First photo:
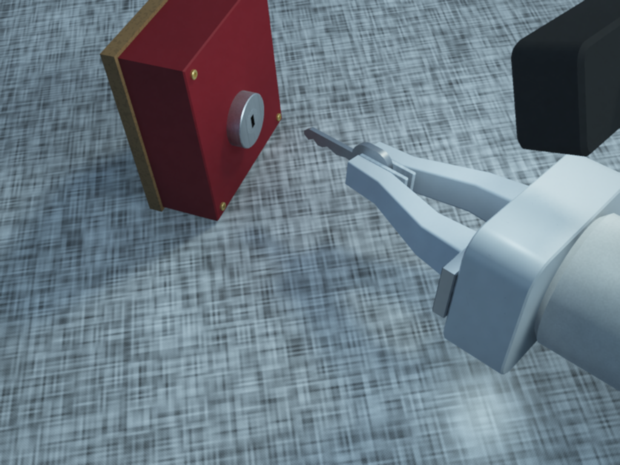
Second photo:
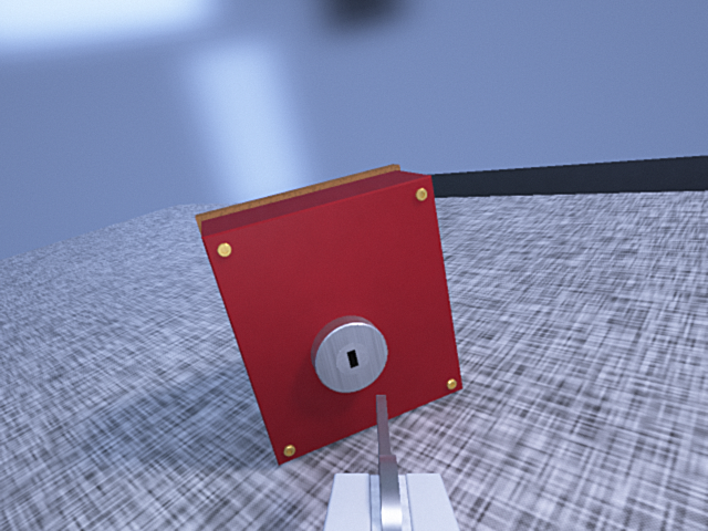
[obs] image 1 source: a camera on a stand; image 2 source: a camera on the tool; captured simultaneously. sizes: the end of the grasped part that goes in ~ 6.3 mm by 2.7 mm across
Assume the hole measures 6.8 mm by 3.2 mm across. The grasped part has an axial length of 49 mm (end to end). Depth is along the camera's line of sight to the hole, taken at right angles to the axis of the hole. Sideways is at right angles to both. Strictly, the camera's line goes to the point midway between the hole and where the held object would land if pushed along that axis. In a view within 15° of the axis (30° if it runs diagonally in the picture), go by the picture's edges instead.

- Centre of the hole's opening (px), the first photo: (252, 121)
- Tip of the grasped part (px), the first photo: (305, 131)
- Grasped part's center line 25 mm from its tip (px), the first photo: (346, 153)
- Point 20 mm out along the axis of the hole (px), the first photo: (290, 129)
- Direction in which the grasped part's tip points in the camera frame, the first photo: [-0.75, -0.47, 0.47]
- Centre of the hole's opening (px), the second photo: (352, 358)
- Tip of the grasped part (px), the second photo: (380, 397)
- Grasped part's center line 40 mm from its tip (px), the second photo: (388, 517)
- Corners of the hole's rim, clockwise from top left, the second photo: (346, 352), (355, 349), (358, 365), (350, 368)
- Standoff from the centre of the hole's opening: 27.8 mm
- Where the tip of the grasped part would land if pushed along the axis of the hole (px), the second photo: (351, 355)
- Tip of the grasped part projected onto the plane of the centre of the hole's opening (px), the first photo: (252, 119)
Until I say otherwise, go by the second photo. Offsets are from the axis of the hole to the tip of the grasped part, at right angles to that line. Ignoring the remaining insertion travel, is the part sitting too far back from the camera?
No.
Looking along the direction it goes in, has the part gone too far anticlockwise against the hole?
No
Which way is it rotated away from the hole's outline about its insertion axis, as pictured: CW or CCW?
CW
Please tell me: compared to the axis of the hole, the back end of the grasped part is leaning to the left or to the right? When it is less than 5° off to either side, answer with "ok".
Left
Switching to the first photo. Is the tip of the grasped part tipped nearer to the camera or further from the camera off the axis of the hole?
Further
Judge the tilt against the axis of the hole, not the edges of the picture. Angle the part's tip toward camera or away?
toward
